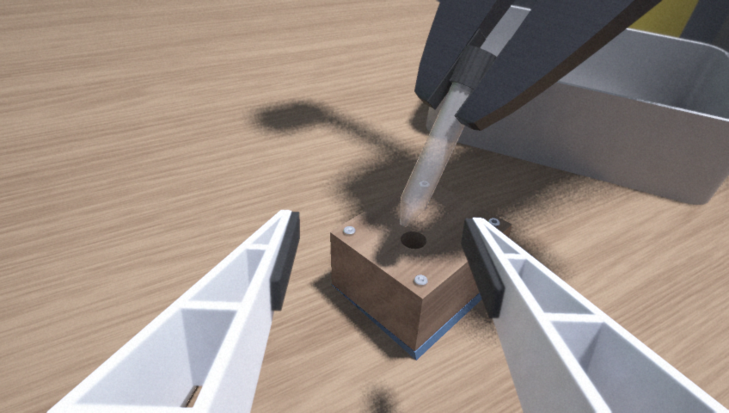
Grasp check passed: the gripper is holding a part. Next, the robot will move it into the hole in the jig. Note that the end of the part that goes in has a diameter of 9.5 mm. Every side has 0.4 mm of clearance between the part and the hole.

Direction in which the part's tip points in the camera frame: [-0.40, 0.90, 0.19]
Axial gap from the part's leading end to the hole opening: 19 mm
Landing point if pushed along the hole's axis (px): (399, 264)
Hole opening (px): (413, 239)
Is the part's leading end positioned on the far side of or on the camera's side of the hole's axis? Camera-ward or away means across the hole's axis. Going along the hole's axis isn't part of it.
Camera's side
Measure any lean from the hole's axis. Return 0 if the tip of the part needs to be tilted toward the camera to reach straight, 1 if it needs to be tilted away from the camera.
1
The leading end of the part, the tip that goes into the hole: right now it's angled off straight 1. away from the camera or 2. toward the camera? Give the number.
2
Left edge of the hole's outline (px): (400, 238)
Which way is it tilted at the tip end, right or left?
left
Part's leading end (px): (402, 225)
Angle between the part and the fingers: 13°
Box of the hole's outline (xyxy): [400, 231, 426, 248]
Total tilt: 34°
